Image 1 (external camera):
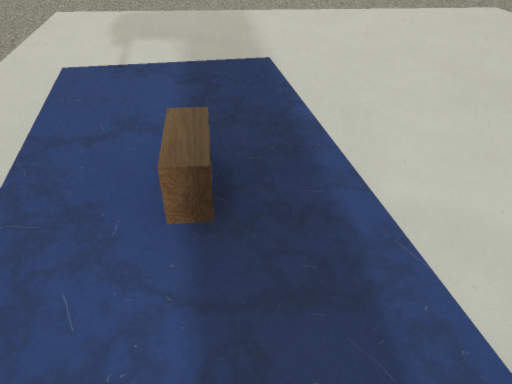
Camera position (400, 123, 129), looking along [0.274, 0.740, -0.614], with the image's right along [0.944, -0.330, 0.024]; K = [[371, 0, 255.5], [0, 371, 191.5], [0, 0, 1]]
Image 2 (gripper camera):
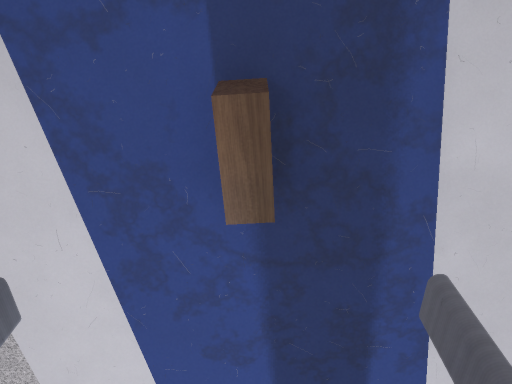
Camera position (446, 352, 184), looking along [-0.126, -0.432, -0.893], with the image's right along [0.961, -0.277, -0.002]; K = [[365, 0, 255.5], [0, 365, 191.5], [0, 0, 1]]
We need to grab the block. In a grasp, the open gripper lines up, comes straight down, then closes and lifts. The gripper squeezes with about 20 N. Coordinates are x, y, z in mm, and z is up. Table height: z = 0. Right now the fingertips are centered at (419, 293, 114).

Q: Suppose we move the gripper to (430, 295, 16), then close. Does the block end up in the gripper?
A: Yes
